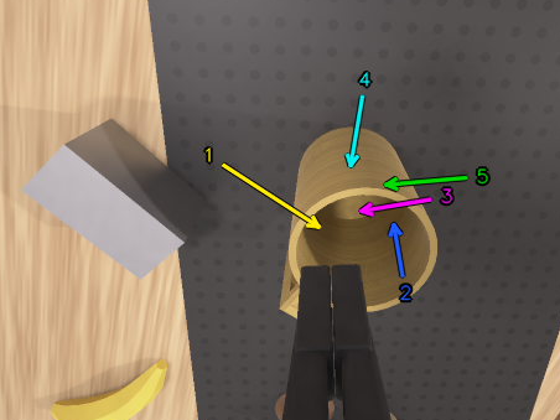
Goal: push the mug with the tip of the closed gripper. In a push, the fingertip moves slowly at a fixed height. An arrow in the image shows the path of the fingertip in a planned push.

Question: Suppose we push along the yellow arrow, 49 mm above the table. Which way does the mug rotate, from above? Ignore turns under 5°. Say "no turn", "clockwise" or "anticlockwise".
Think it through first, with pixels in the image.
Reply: The push goes from (223, 165) to (318, 226).
In the image, it goes mostly right.
The center of mass is at (347, 210). Projected to the push's height, it's at (349, 221).
The push's line passes below the center of mass.
Pushing right, below the center of mass, turns it counterclockwise.
Answer: anticlockwise
